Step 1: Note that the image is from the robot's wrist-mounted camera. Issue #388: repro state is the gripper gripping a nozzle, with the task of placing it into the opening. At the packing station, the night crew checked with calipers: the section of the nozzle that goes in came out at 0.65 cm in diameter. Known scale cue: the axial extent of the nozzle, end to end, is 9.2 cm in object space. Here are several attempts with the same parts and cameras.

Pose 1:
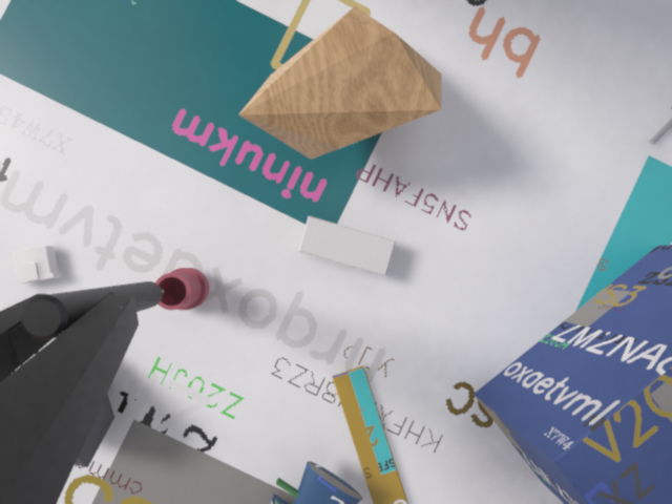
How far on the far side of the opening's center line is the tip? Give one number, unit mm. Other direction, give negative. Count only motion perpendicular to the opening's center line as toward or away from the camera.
3.4
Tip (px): (162, 291)
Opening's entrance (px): (171, 291)
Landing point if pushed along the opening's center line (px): (163, 291)
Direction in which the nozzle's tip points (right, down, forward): [-0.07, 0.01, 1.00]

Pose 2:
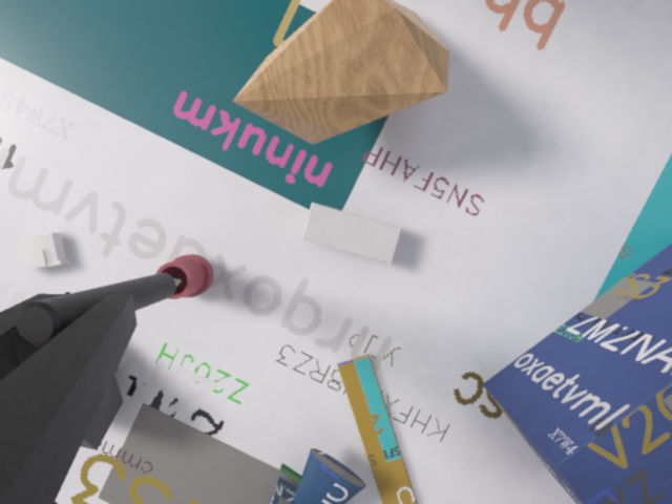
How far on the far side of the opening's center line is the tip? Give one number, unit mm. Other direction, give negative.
-2.7
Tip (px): (179, 281)
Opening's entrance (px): (173, 280)
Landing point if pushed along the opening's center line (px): (179, 281)
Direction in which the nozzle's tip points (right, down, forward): [0.02, -0.05, 1.00]

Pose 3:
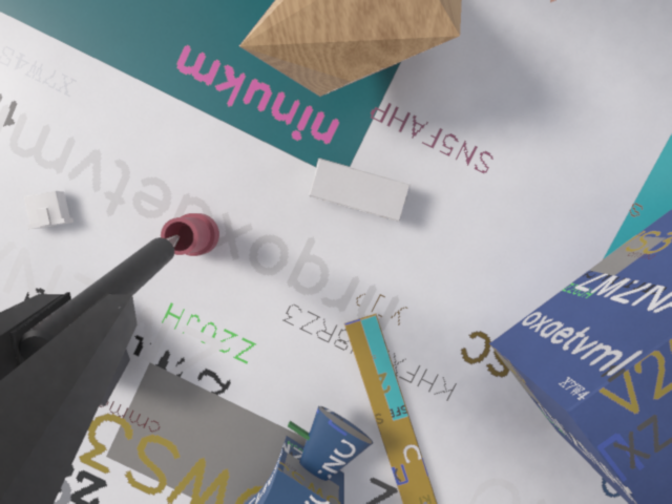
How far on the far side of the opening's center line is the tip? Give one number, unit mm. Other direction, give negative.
0.0
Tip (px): (177, 236)
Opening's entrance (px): (179, 236)
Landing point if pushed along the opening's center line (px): (179, 236)
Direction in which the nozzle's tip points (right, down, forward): [0.03, -0.32, 0.95]

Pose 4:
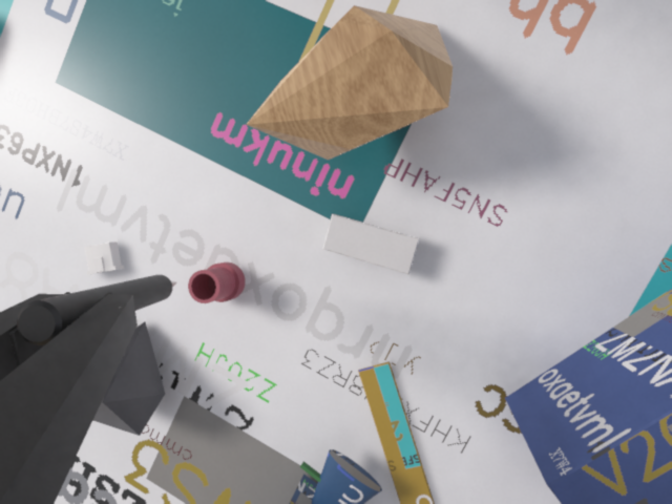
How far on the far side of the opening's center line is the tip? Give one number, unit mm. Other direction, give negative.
1.4
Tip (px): (175, 282)
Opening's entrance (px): (203, 286)
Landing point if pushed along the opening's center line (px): (198, 278)
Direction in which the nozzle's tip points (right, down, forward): [0.00, -0.04, 1.00]

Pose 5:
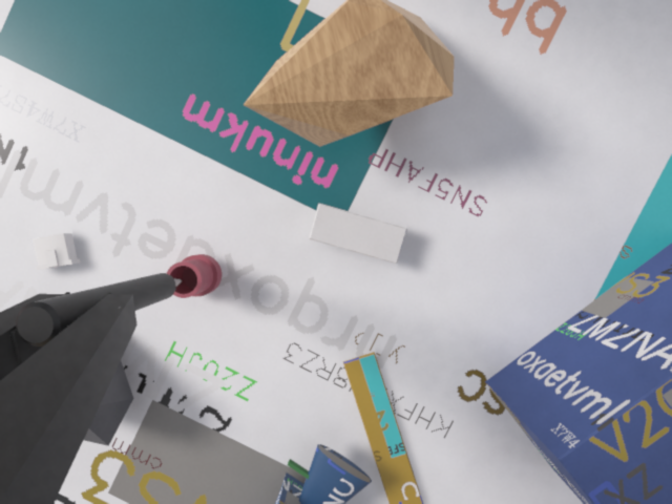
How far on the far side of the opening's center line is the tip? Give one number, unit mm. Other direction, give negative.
0.0
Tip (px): (179, 281)
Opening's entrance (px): (183, 279)
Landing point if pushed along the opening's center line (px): (183, 279)
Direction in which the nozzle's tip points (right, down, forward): [0.02, -0.05, 1.00]

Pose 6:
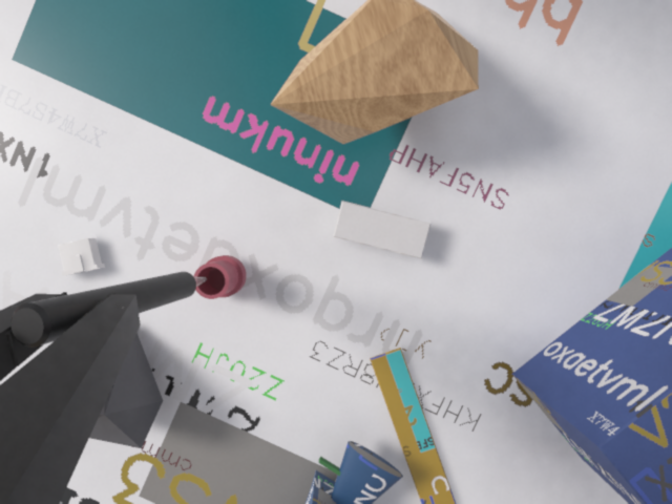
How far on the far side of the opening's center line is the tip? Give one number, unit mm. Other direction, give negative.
0.3
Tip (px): (204, 279)
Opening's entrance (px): (211, 281)
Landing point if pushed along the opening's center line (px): (209, 277)
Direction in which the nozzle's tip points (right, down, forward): [0.16, -0.06, 0.99]

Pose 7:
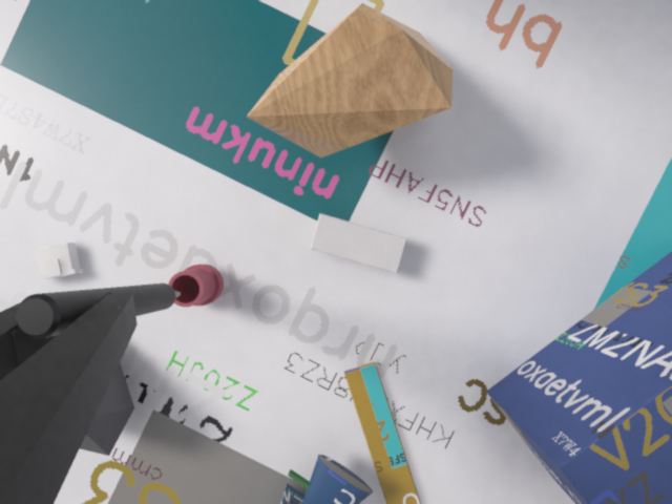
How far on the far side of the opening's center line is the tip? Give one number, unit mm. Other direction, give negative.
0.9
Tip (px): (179, 293)
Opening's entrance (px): (185, 289)
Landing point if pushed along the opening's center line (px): (184, 292)
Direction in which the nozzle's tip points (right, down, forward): [0.02, 0.03, 1.00]
